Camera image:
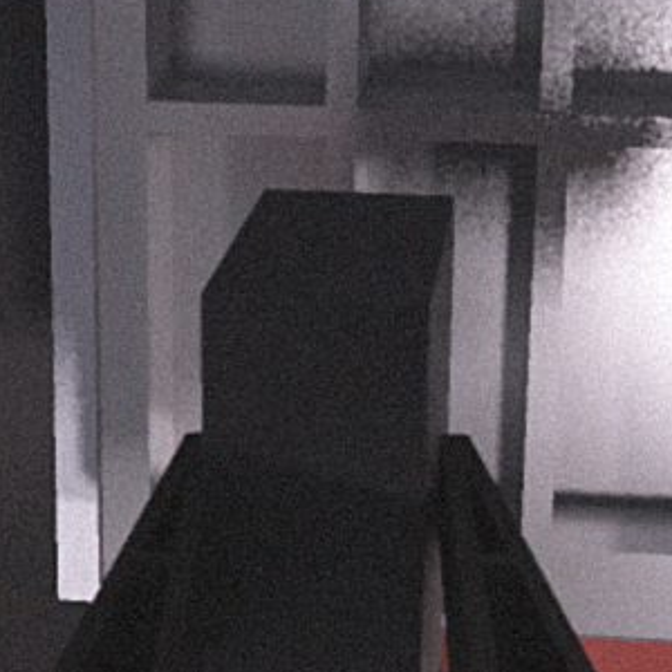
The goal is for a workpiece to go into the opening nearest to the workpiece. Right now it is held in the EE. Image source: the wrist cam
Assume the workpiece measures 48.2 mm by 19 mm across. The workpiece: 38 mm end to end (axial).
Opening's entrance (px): (440, 347)
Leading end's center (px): (356, 421)
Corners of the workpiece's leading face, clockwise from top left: (265, 188), (455, 195), (442, 640), (264, 630)
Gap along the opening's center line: 42.6 mm
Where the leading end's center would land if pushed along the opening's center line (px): (389, 315)
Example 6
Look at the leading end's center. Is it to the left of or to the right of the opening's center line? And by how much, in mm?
Left, 7.0 mm
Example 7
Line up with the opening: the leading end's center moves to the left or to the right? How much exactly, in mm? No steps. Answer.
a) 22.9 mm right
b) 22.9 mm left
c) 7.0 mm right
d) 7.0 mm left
c
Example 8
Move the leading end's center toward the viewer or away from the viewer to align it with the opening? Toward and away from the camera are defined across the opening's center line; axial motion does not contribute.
Away
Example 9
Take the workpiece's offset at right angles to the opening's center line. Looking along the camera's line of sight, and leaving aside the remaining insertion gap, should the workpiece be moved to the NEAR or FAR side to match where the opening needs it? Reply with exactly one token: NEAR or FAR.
FAR
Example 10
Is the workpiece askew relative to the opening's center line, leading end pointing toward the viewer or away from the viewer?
Toward
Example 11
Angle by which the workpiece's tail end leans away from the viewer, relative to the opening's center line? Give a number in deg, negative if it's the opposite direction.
2
